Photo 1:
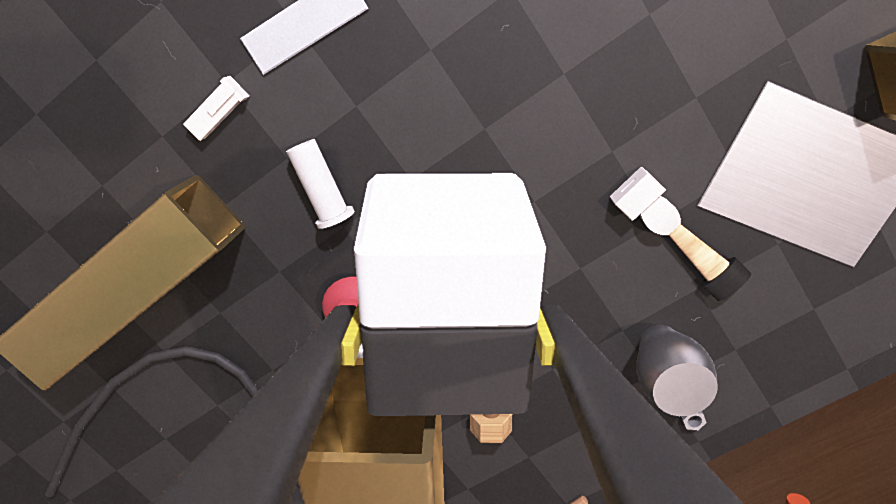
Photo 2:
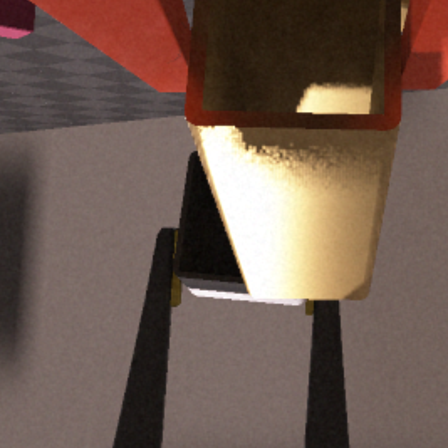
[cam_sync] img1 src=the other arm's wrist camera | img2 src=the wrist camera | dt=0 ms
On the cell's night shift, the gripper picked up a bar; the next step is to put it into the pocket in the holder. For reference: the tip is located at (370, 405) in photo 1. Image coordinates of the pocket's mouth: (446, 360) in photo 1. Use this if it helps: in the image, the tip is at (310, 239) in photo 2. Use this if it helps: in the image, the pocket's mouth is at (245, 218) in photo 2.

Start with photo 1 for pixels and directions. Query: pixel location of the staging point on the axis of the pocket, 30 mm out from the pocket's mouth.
(445, 452)
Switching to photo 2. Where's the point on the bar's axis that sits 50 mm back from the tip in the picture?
(305, 173)
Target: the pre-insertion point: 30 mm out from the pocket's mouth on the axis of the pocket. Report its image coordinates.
(237, 192)
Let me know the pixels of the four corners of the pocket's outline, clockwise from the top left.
(195, 155), (310, 167), (298, 282), (178, 271)
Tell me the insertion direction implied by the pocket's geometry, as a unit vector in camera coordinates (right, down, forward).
[-0.05, 0.29, 0.96]
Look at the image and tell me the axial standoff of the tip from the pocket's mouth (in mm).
8.3 mm
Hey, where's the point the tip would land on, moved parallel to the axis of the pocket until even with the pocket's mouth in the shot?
(310, 245)
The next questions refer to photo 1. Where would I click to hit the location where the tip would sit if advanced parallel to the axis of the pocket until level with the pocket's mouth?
(368, 377)
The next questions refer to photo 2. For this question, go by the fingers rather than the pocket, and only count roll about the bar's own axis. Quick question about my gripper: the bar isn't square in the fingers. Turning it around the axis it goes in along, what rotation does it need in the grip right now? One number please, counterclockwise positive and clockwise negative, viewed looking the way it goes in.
3°
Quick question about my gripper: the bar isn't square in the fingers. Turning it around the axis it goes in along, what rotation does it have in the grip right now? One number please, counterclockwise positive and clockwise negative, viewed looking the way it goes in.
-3°
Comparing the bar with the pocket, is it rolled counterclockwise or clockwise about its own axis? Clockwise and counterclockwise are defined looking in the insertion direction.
Counterclockwise
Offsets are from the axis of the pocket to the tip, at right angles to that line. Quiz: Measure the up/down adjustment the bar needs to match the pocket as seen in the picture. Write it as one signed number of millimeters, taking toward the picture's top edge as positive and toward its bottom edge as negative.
+7.0 mm
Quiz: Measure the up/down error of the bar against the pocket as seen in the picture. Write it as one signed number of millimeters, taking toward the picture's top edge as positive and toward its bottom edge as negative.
-7.0 mm
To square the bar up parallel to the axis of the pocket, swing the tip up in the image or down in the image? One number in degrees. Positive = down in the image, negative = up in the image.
-5
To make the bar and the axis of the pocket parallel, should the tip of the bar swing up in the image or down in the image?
Up
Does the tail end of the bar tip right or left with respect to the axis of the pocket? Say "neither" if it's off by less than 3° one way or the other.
neither
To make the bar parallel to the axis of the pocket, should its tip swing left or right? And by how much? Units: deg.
Left, 1°
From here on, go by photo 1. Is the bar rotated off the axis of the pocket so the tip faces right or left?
Left
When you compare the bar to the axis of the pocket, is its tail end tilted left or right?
Right
